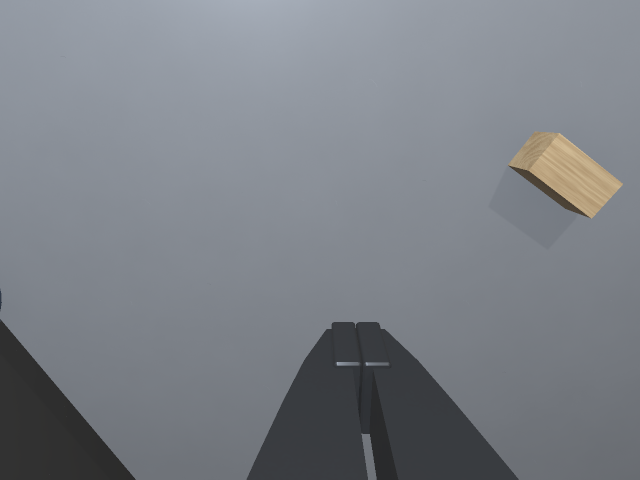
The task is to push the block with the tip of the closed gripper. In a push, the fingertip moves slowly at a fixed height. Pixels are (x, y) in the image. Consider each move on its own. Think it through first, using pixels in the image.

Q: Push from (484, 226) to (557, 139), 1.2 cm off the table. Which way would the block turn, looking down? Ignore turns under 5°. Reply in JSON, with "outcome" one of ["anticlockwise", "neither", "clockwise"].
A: Center of mass: (562, 174)
Looking along the push, its line passes 1.7 cm left of the center of mass.
Pushing on the left turns it clockwise.
Answer: {"outcome": "clockwise"}

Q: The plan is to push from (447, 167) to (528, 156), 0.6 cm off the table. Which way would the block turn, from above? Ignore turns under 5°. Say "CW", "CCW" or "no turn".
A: Center of mass: (562, 174)
Looking along the push, its line passes 1.3 cm left of the center of mass.
Pushing on the left turns it clockwise.
Answer: CW
